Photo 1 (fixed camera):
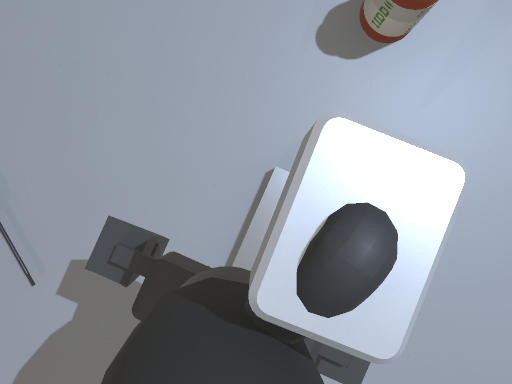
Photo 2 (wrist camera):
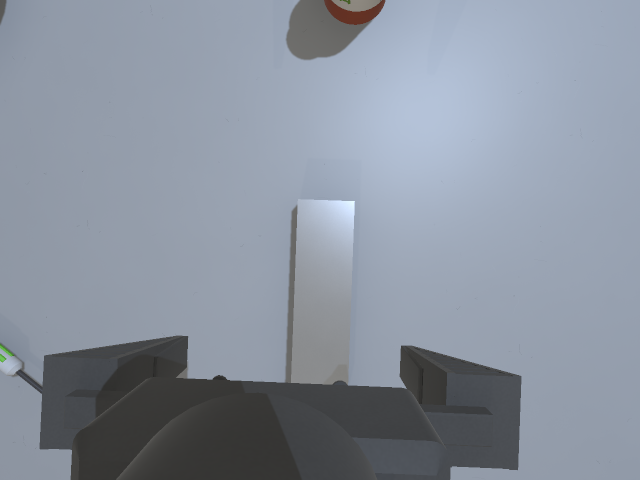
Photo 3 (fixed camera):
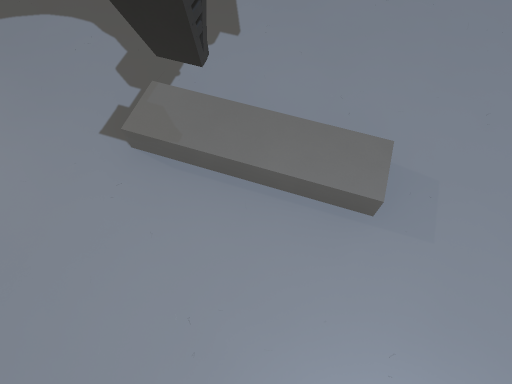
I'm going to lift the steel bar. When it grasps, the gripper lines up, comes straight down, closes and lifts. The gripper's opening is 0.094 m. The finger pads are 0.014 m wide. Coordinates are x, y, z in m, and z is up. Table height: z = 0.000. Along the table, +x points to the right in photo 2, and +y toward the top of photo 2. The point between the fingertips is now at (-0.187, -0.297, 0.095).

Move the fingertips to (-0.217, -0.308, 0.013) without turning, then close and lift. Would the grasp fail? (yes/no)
yes

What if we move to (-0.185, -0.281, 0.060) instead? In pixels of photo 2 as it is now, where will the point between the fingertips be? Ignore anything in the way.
(303, 306)

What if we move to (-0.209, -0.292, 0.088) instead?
(248, 339)
